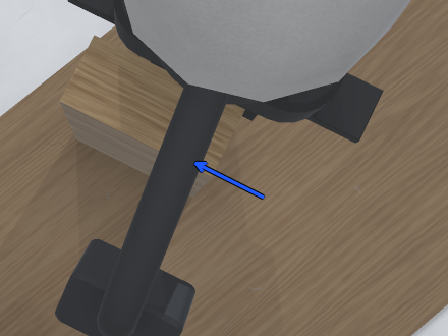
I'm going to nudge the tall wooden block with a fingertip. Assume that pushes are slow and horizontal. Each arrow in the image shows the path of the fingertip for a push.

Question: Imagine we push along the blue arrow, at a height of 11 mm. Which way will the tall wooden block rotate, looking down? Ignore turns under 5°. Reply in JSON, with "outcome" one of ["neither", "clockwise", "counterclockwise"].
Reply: {"outcome": "neither"}
